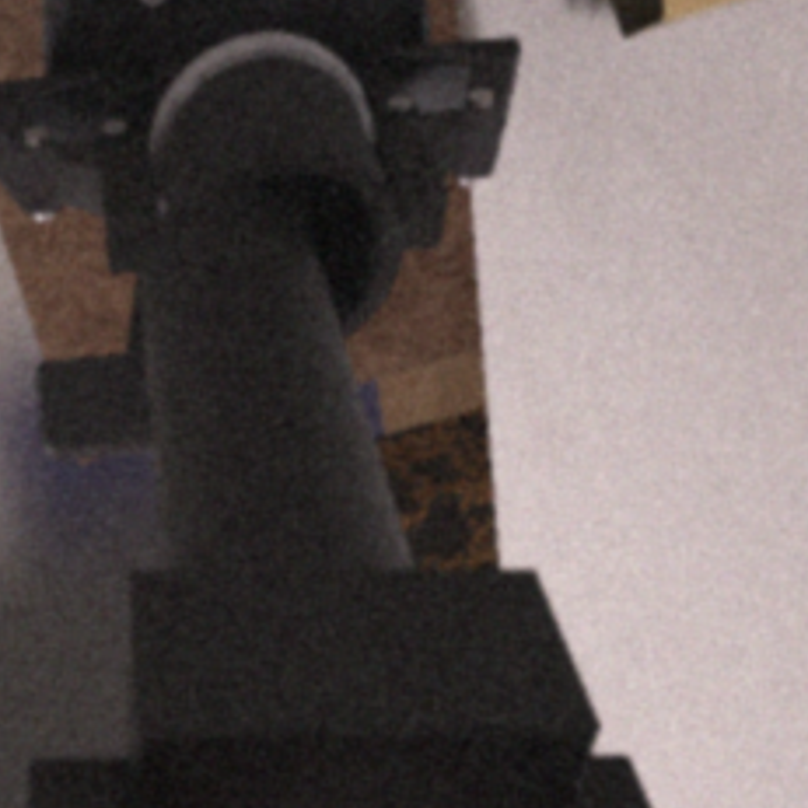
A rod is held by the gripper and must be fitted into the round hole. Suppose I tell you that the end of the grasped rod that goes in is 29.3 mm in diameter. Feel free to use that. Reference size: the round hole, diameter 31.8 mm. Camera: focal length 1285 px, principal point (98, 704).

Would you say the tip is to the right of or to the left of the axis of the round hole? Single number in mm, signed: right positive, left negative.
-10.1

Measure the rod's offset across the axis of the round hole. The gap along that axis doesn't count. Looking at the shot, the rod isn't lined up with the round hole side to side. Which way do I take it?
Right

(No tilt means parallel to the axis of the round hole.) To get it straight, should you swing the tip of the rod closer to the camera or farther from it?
closer

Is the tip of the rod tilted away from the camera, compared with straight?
Yes

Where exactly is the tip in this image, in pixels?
(228, 271)

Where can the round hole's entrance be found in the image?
(288, 263)

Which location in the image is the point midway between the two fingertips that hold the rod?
(324, 795)

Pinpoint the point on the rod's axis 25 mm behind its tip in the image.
(241, 342)

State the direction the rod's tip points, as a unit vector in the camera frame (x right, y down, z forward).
[-0.01, -0.68, 0.73]

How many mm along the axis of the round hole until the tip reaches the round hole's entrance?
1.5 mm

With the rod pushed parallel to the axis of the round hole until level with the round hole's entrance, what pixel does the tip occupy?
(227, 266)
